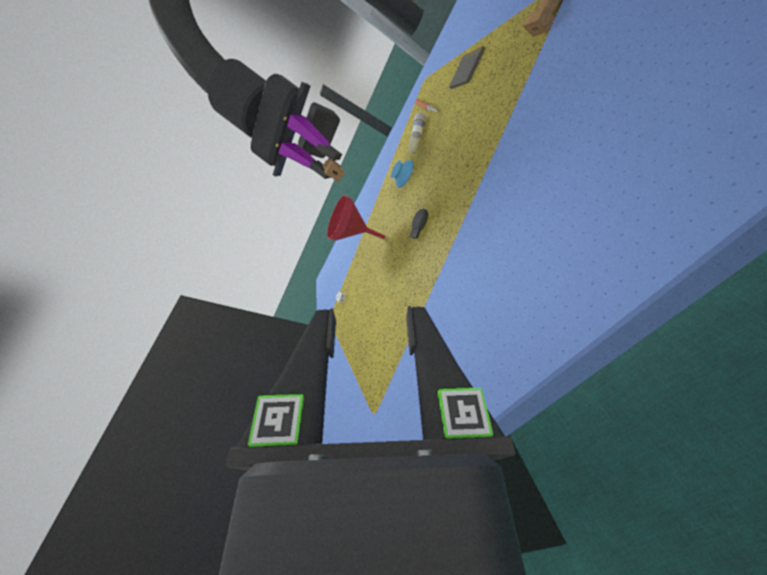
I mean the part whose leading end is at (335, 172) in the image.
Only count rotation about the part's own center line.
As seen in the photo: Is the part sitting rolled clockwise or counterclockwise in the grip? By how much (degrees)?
clockwise, 10.1°

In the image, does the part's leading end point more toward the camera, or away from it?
toward

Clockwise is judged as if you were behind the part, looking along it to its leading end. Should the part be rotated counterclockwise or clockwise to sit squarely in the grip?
clockwise
